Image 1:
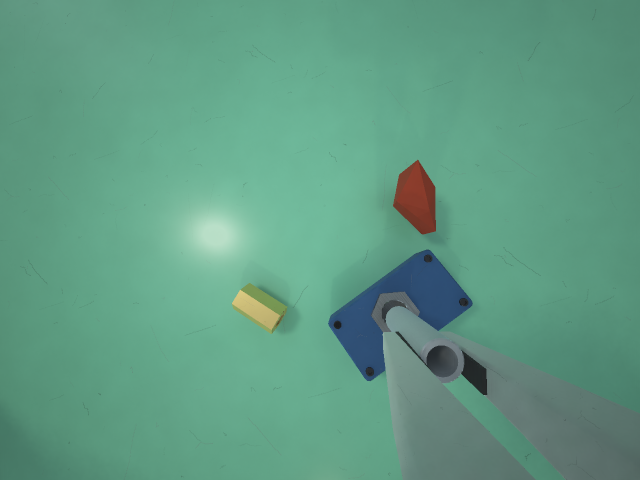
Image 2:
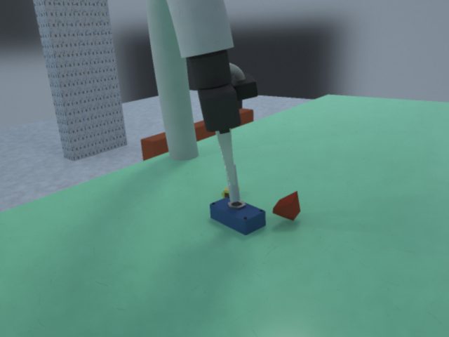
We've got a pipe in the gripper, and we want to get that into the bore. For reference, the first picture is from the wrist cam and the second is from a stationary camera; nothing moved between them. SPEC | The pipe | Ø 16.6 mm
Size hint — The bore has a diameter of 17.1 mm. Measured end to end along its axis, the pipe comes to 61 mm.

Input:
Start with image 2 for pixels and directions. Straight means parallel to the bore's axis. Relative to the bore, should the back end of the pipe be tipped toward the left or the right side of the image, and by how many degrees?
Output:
Toward the right side, 5 degrees
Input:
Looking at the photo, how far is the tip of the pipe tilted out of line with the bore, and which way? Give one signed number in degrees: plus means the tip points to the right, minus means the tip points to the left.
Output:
5°
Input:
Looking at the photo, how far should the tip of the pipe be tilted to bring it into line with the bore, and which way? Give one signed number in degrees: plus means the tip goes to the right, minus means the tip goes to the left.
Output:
-5°
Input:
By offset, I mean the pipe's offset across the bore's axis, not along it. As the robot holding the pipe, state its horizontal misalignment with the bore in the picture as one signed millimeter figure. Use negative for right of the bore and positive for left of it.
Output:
+2.3 mm
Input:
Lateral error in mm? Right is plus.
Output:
-2.3 mm
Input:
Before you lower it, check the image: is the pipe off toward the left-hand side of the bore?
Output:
Yes
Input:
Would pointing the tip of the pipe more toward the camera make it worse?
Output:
No
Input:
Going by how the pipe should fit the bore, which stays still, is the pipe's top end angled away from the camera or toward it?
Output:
The top end is angled 2 degrees toward the camera.
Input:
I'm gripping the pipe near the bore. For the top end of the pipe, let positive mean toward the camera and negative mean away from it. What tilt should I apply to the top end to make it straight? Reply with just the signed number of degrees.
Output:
-2
